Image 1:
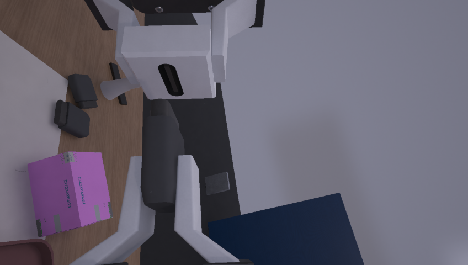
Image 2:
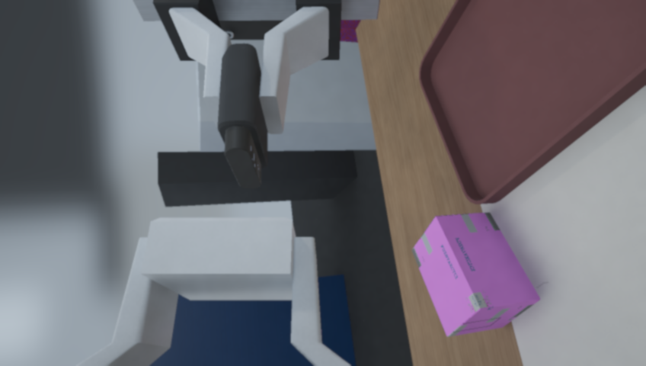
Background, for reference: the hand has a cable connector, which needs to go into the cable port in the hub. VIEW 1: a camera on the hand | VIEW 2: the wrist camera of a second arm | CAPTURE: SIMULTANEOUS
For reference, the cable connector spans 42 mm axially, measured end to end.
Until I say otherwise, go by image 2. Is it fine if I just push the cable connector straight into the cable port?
Not yet. Tilt the cable connector's back end 3.1° right, pivoting on its leading end. Move the cable connector 1.5 mm right and 6.6 mm to the far side. Then push it straight in.
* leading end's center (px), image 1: (166,114)
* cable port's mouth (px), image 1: (171,81)
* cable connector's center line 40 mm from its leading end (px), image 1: (164,203)
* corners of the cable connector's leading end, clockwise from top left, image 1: (148,99), (167,97), (180,126), (165,127)
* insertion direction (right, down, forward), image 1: [-0.02, -0.93, 0.37]
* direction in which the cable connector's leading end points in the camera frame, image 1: [-0.07, -0.92, 0.38]
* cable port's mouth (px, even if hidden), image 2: (242,239)
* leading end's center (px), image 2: (244,170)
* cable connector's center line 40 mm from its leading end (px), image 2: (247,74)
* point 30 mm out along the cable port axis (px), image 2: (249,157)
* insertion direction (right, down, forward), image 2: [0.00, 0.91, -0.42]
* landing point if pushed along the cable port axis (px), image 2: (238,232)
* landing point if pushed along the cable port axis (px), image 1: (169,74)
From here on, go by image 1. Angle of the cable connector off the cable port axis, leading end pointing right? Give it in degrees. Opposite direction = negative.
-2.8
